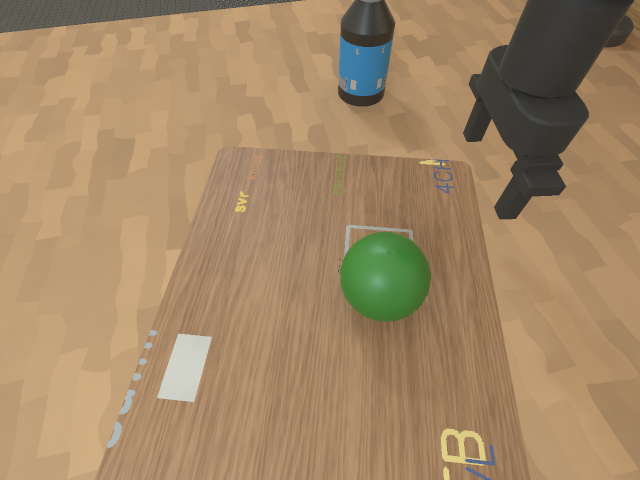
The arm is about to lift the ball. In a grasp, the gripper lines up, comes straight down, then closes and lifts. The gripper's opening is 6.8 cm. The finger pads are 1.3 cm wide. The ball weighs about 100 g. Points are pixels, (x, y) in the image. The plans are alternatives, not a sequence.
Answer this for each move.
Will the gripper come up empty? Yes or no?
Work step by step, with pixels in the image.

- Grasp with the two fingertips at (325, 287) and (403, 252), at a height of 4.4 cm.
Way in: a finger hits the ball at (412, 244).
Answer: Yes

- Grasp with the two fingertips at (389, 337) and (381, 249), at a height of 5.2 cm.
Way in: a finger hits the ball at (389, 238).
Answer: Yes
